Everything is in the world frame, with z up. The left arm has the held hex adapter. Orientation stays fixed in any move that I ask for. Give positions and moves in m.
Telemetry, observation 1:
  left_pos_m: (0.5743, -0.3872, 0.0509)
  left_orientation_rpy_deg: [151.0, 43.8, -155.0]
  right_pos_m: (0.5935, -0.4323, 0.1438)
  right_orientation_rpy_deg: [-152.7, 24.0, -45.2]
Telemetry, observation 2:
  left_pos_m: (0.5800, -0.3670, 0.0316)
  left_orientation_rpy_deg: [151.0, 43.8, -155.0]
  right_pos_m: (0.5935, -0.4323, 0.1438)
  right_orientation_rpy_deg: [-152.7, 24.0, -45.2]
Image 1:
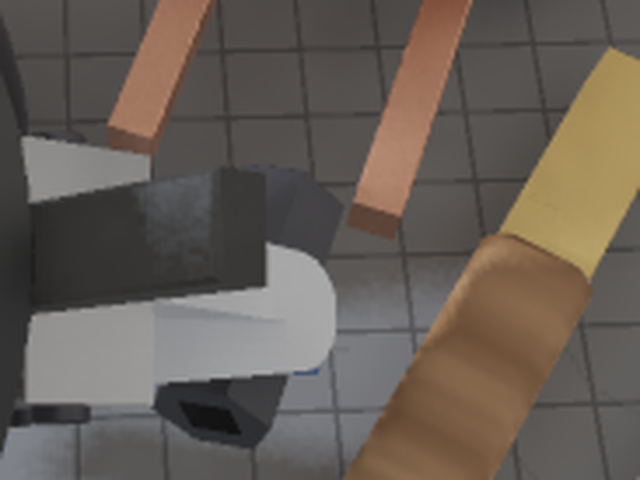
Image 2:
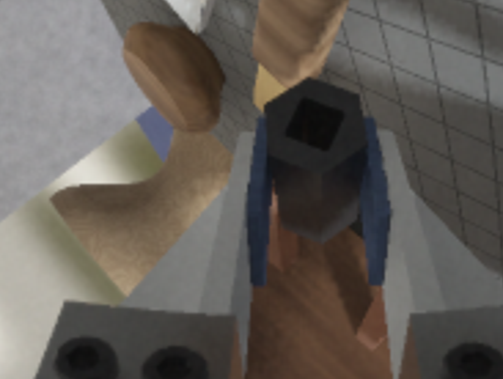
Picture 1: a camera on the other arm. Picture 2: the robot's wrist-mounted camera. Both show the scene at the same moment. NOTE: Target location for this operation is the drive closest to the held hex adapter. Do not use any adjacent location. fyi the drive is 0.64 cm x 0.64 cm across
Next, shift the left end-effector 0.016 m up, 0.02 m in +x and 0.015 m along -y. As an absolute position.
(0.6000, -0.3820, 0.0476)
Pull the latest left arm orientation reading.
[151.0, 43.8, -155.0]
